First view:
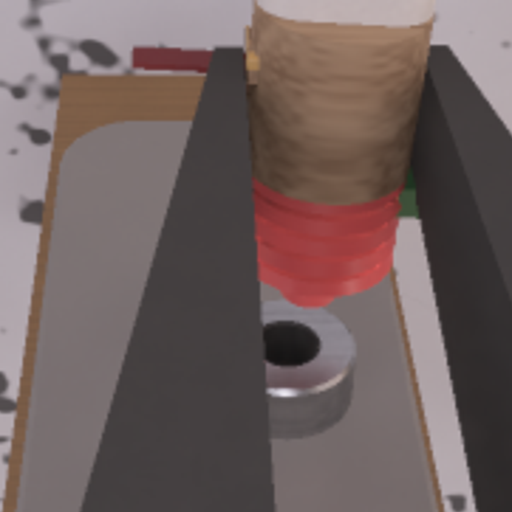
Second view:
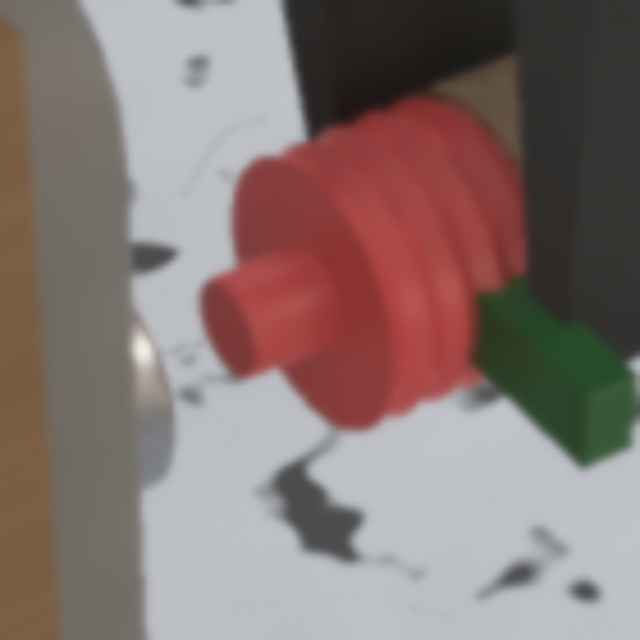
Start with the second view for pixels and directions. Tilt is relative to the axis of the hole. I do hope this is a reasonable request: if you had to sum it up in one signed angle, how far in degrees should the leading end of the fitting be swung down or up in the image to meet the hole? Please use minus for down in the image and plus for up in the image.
-3°
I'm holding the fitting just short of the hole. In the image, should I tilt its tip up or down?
Down
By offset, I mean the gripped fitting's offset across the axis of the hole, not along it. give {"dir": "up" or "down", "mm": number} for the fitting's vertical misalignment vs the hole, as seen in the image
{"dir": "down", "mm": 1}
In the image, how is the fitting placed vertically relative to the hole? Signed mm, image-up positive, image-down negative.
-1 mm
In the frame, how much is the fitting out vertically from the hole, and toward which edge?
1 mm, toward the bottom edge
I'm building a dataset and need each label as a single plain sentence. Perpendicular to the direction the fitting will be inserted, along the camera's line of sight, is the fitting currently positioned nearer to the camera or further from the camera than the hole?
It is positioned nearer to the camera.
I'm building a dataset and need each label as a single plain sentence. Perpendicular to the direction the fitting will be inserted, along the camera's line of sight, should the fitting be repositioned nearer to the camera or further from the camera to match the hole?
It should be repositioned further from the camera.
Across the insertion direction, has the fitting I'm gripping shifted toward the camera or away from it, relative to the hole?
It has shifted toward the camera.
